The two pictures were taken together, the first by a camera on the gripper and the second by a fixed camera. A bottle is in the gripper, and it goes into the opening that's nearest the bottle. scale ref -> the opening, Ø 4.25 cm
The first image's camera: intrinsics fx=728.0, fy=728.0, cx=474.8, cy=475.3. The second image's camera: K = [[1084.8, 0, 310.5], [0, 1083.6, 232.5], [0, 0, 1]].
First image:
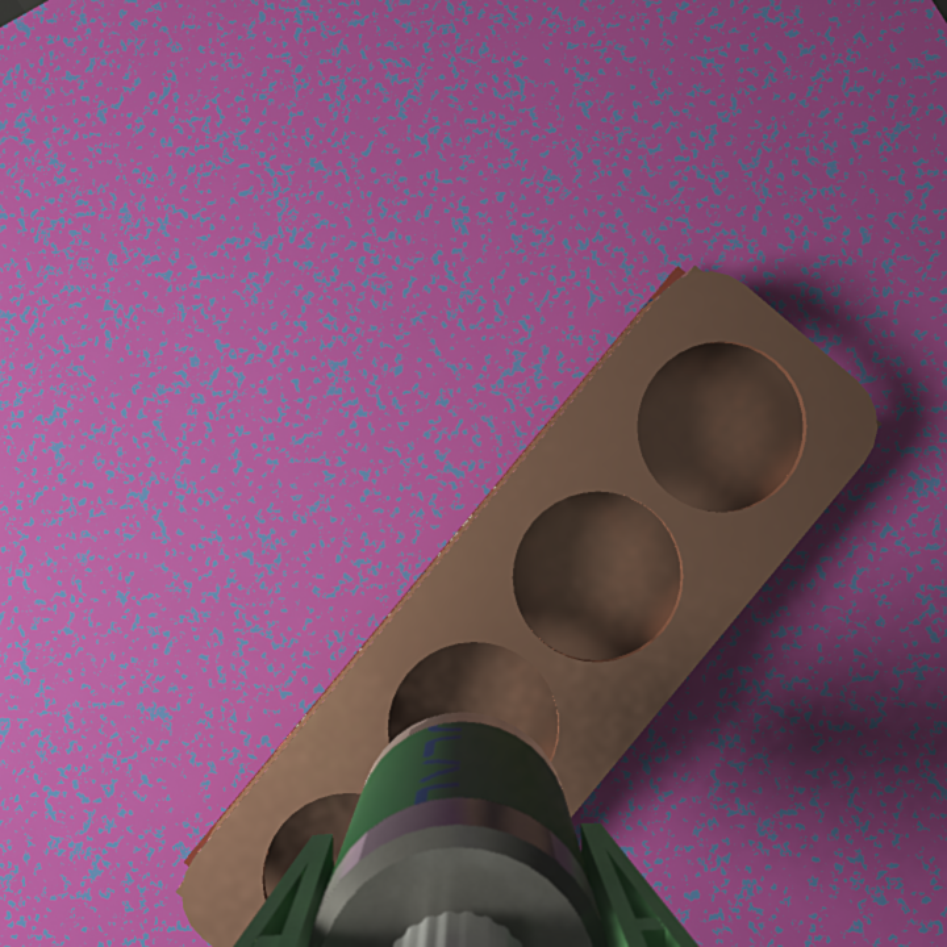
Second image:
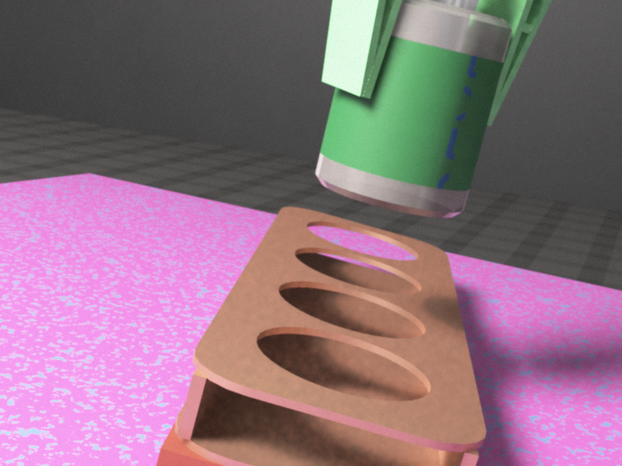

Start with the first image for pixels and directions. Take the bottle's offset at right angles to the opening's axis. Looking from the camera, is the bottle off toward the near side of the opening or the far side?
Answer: Far side
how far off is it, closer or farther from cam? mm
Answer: farther, 4.6 mm
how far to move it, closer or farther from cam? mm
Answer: closer, 4.6 mm
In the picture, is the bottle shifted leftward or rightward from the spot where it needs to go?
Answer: It's shifted leftward.
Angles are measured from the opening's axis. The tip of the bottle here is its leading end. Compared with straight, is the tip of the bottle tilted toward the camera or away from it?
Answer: The tip is tilted 1.6° away from the camera.
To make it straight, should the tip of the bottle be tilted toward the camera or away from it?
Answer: The tip should be tilted 1.6° toward the camera.
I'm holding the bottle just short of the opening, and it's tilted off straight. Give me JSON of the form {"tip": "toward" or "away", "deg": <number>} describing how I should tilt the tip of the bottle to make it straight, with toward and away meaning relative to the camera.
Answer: {"tip": "toward", "deg": 1.6}
